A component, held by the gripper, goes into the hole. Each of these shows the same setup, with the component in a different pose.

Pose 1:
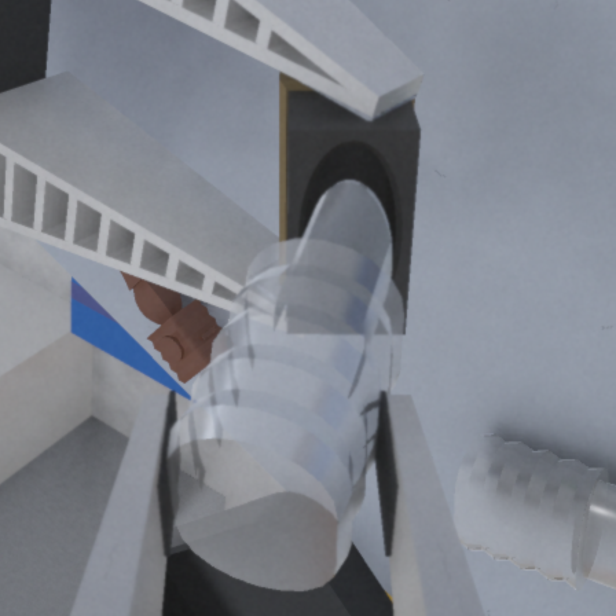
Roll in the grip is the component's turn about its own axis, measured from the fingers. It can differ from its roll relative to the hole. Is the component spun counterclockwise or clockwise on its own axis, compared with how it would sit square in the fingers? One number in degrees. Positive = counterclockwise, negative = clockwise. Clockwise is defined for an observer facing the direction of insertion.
+2
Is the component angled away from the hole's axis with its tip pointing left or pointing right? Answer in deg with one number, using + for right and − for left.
+19
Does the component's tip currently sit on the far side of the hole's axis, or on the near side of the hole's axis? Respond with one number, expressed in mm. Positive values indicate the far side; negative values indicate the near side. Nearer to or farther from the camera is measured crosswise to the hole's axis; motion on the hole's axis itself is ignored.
-0.1
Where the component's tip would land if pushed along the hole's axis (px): [349, 237]

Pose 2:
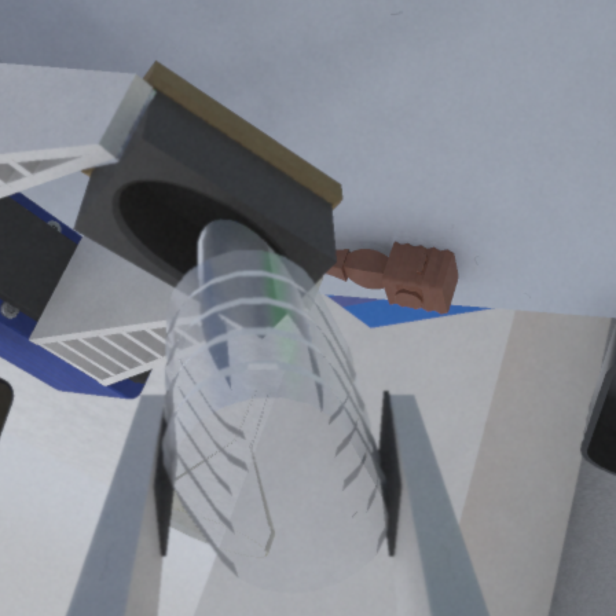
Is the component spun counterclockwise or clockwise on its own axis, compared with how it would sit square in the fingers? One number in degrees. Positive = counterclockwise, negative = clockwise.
+25
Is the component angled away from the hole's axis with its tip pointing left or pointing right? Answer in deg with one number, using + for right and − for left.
-5
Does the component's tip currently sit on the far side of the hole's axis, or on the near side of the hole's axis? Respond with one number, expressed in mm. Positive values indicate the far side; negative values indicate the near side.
+7.8
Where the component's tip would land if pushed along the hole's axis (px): [254, 286]

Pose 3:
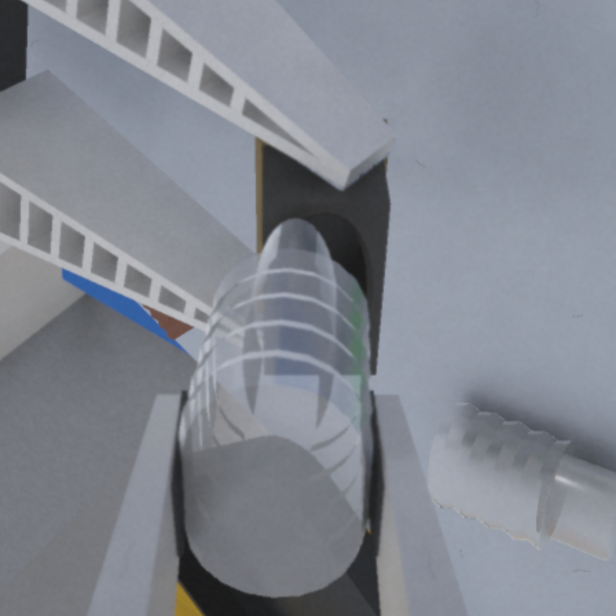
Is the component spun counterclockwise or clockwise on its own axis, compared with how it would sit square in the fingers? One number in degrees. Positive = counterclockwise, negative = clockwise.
0
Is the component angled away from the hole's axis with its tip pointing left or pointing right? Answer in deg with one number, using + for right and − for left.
+3
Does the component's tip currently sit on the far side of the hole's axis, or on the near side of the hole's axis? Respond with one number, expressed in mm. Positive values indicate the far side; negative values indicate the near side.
-2.1
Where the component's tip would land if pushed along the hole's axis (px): [295, 287]

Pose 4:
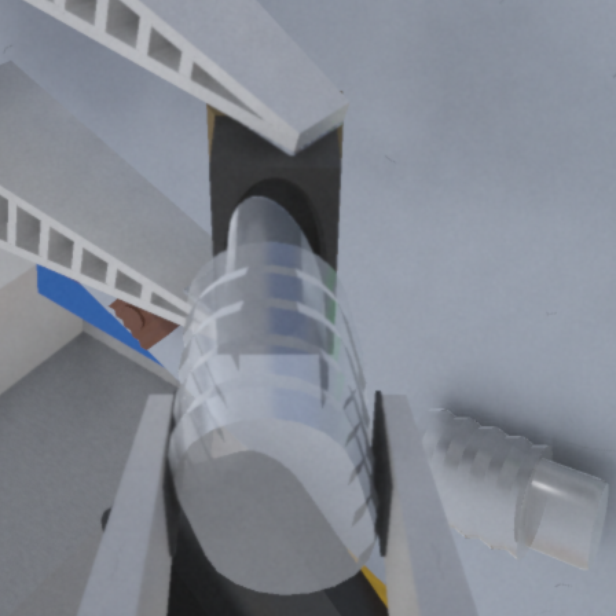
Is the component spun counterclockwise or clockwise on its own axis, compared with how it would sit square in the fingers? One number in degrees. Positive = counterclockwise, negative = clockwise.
+15
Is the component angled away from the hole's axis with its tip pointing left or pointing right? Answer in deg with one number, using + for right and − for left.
0
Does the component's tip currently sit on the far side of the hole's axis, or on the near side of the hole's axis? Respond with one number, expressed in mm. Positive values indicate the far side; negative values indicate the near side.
-0.5
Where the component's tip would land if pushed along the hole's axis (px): [277, 265]

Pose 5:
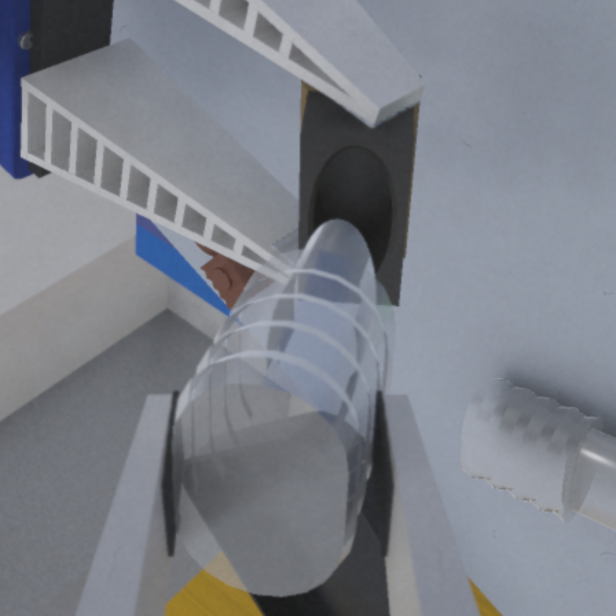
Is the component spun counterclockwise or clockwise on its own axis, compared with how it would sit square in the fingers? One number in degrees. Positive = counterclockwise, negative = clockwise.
-2
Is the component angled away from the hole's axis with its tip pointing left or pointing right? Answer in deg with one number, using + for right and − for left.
+8
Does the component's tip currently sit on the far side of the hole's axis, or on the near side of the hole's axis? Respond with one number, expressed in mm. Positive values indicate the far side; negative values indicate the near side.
-3.2
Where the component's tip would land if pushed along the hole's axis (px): [344, 210]

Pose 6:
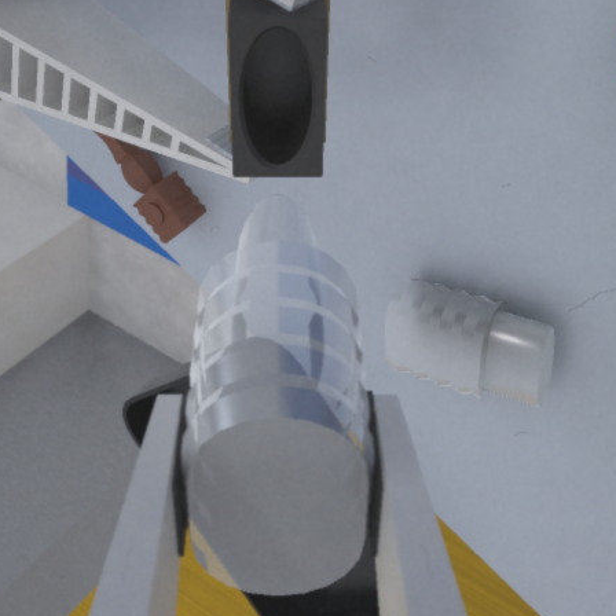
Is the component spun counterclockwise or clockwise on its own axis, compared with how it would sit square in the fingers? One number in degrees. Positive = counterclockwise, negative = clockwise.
0
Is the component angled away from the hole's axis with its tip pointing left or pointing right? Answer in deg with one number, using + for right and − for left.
0
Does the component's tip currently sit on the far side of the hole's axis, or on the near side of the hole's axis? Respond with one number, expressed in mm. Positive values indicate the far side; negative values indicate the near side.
0.0
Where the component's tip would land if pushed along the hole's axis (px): [277, 101]
